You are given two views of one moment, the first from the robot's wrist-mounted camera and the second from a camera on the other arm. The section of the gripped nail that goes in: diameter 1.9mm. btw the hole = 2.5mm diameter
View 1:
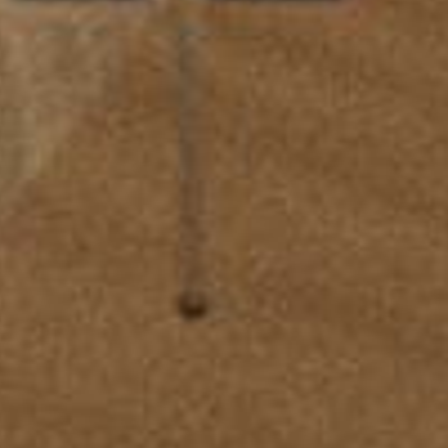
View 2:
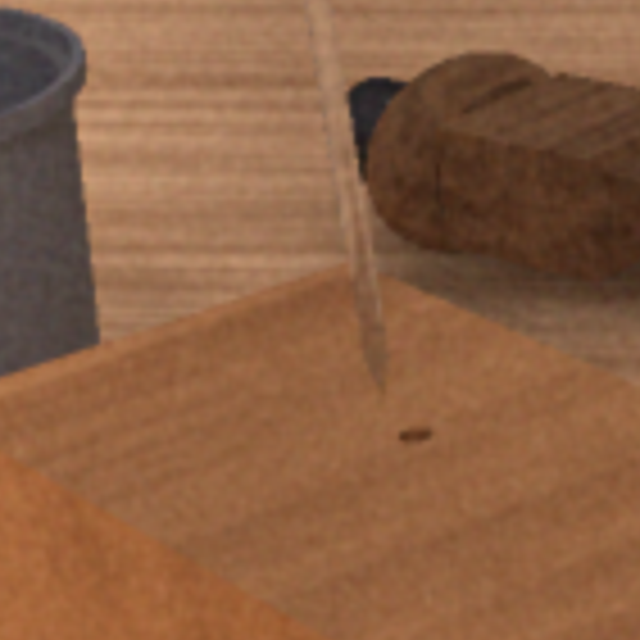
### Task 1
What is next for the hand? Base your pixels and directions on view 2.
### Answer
Tilt the gripped nail's upper end 3 deg right and 4 deg closer to the camera, pivoting on its tip. Shift the gripped nail 2.1 mm right and 1.1 mm closer to the camera. Then slide it straight in.

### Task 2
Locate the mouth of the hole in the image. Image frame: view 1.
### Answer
(192, 305)

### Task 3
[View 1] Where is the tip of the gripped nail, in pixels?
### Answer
(194, 307)

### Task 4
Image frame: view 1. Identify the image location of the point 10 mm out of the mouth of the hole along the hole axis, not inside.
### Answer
(193, 218)

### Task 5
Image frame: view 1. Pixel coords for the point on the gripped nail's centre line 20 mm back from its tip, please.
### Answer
(188, 137)

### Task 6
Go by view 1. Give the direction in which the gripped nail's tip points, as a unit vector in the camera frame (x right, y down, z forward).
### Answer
[0.02, 0.72, 0.69]

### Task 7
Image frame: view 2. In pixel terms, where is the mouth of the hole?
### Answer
(416, 435)

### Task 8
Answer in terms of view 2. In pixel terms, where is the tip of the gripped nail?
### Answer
(382, 394)

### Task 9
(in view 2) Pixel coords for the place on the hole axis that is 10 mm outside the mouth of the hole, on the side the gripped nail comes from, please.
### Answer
(402, 305)

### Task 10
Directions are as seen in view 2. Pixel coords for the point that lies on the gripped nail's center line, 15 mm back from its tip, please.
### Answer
(349, 195)

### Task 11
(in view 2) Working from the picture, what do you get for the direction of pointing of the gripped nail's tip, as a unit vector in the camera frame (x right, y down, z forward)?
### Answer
[0.13, 0.94, 0.33]

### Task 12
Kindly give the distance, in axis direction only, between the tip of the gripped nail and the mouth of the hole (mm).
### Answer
3.0

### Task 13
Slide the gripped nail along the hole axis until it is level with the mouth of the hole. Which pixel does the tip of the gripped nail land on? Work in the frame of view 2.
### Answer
(387, 432)

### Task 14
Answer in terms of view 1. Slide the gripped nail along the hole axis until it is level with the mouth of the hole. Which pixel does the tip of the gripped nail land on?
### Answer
(194, 332)

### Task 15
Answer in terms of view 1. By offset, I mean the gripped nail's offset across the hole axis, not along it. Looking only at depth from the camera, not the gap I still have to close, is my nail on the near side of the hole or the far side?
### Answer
It's on the near side.

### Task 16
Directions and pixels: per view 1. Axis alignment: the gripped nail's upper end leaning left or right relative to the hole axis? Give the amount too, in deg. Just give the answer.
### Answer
1 deg left
